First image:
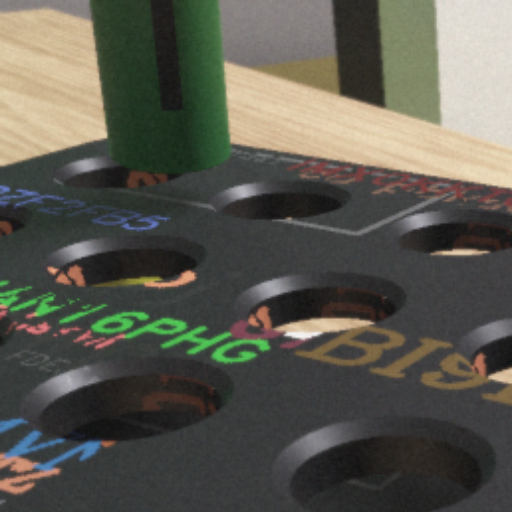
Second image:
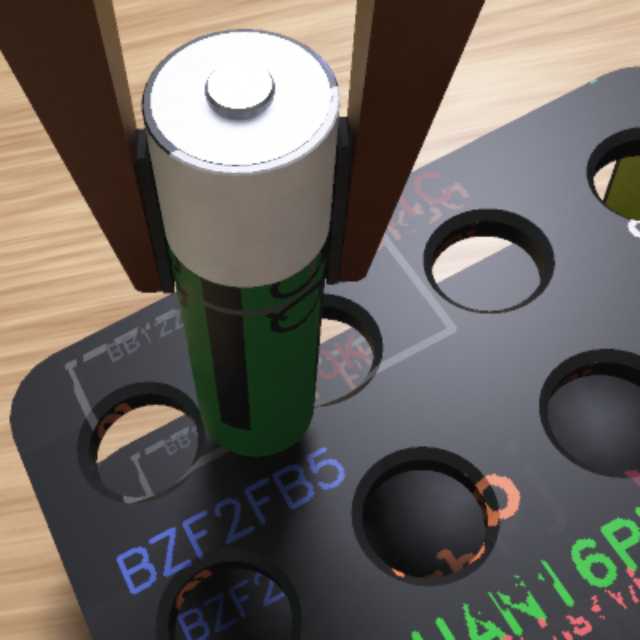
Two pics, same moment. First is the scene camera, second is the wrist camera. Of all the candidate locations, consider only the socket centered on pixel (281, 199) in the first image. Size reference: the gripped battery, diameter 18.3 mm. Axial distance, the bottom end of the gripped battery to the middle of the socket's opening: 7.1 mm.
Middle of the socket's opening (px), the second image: [317, 348]
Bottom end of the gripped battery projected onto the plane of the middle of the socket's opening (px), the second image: [262, 422]
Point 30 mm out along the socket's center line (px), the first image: [259, 5]
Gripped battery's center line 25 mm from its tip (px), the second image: [252, 322]
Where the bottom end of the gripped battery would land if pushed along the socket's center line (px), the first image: [177, 198]
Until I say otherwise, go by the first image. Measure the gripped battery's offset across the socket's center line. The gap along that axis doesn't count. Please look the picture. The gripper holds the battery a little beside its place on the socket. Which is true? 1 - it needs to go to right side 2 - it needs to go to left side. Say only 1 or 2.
1
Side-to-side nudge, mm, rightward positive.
15.9 mm
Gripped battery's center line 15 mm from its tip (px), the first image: [161, 59]
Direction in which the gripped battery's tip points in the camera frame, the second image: [0.04, 0.46, 0.89]
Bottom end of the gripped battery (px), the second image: [256, 404]
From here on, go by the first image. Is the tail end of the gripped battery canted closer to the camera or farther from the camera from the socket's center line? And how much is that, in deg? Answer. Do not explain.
6° closer
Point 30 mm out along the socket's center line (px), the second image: [301, 244]
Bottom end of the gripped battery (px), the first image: [171, 154]
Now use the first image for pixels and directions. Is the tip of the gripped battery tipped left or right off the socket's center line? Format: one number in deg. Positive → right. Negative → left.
-2
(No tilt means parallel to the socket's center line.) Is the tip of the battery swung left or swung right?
It's swung left.
